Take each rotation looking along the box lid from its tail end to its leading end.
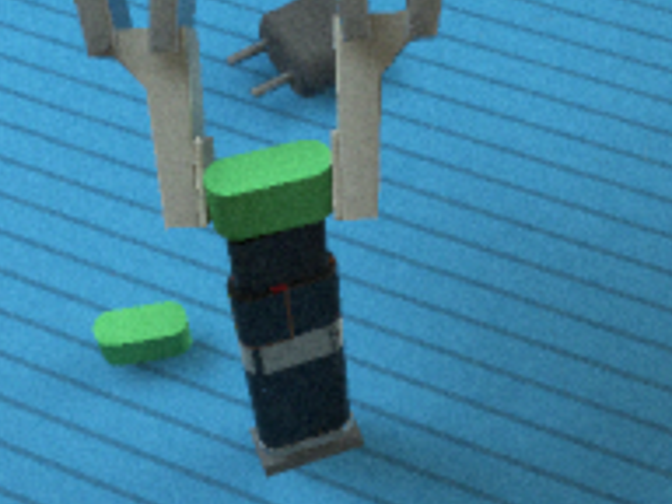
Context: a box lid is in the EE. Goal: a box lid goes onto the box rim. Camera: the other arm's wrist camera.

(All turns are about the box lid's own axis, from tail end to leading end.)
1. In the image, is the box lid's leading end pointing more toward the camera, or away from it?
away
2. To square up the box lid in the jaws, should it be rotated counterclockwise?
no
